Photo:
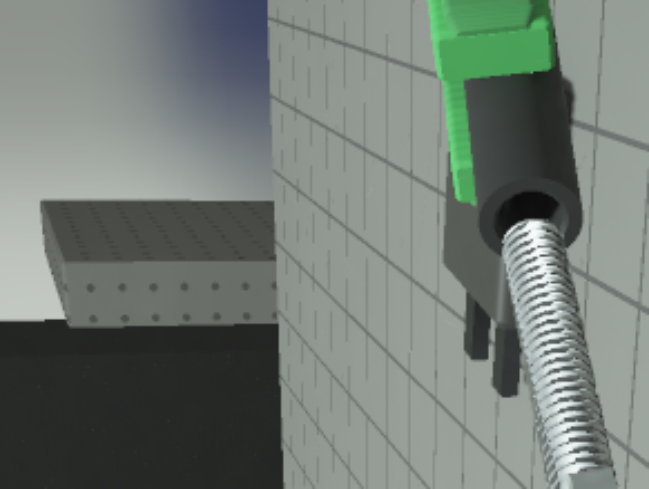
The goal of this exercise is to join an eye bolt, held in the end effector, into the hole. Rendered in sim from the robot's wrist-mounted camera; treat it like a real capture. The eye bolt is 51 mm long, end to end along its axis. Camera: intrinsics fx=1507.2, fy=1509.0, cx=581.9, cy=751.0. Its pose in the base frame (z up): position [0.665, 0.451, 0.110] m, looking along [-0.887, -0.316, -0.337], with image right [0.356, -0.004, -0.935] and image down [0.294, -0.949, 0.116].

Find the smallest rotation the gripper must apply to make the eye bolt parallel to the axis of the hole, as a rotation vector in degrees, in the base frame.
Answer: [-2, -2, -1]
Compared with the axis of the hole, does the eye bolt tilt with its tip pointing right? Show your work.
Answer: Tip at [532, 241]
20 mm back along its center line: [565, 400]
If it were straight, that would be at [553, 402]
The difference has a component of 12.2 px right
At about 11.49 px/mm, that's 12.2 / 11.49 = 1.1 mm
Its rear end leans asin(1.1 / 20) = 3° that way, so its tip points left
=> no
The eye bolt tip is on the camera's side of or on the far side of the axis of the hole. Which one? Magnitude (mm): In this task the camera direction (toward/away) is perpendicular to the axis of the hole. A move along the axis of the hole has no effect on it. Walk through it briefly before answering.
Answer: Tip at [532, 241], hole at [531, 221]
Gap along the axis ≈ 5.6 mm
Pushed straight in, it lands at [527, 201]
Its miss has a component of 20.6 px towards the camera
Scale that way ≈ 8.39 px/mm
Offset = 20.6 / 8.39 = 2.5 mm
=> camera's side, 2.5 mm
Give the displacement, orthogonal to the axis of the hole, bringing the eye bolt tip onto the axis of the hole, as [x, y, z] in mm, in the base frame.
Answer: [-1.4, -1.8, -0.8]
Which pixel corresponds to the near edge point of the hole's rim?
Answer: [527, 194]
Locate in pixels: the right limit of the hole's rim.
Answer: [563, 217]
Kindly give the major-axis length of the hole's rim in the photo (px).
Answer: 65 px
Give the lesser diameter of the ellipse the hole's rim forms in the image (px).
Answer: 52 px
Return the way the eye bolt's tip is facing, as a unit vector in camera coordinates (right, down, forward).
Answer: [-0.16, -0.86, 0.49]
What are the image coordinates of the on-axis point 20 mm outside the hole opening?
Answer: [550, 374]
